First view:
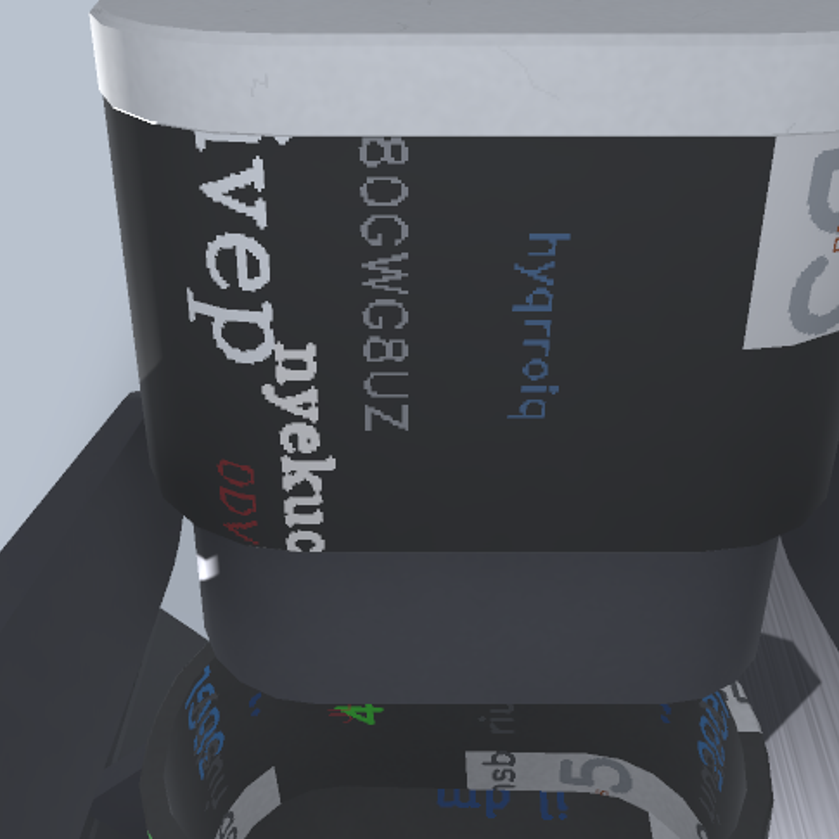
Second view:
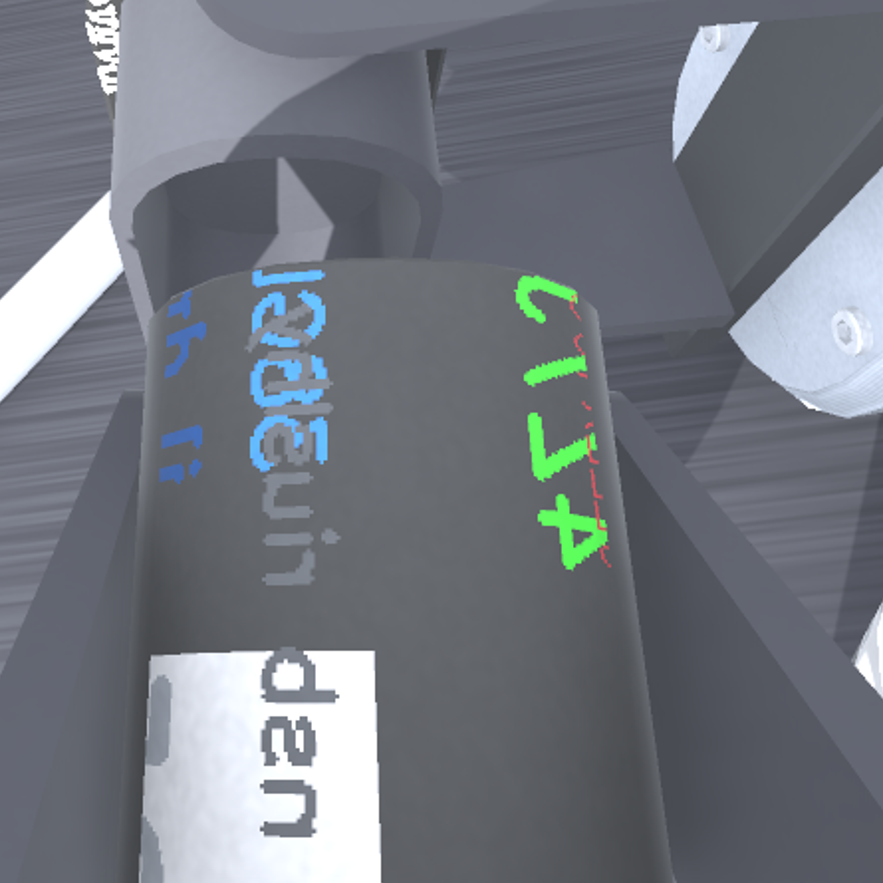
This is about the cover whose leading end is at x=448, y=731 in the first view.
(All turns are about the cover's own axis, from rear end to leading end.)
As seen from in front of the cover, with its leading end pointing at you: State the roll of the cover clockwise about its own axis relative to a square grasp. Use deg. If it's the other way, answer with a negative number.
+4

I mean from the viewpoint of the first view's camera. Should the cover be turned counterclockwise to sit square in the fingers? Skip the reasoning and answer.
yes

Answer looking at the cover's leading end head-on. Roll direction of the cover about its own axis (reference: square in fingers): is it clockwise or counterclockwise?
clockwise

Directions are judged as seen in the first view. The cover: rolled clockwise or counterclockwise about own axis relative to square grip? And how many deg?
4° clockwise
